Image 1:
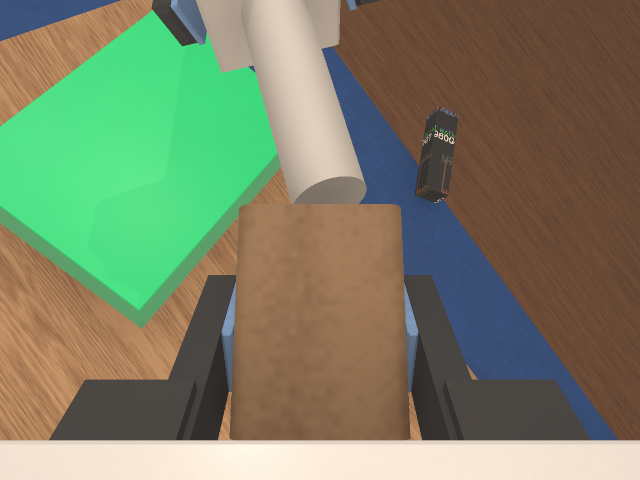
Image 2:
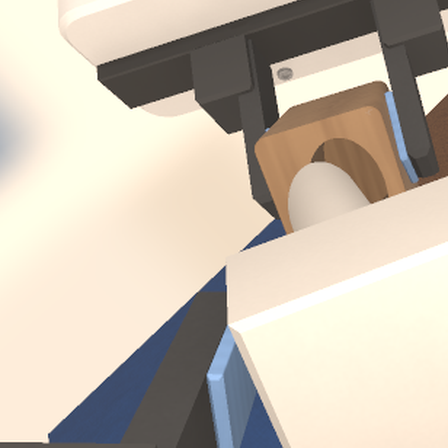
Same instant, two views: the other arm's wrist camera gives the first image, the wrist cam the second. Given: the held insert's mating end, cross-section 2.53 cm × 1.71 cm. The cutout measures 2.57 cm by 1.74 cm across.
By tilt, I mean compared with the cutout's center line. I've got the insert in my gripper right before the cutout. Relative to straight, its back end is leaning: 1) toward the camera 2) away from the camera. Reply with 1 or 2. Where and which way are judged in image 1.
2
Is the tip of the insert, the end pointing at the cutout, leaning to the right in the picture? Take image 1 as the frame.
Yes
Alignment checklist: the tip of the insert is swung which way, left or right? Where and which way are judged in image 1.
right
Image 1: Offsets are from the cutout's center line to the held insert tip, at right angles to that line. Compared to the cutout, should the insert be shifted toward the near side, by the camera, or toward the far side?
Toward the near side, 2 mm.
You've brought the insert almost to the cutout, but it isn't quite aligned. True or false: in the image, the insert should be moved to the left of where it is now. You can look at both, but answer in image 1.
True
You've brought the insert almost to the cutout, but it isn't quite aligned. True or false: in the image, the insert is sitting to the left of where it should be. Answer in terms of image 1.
False
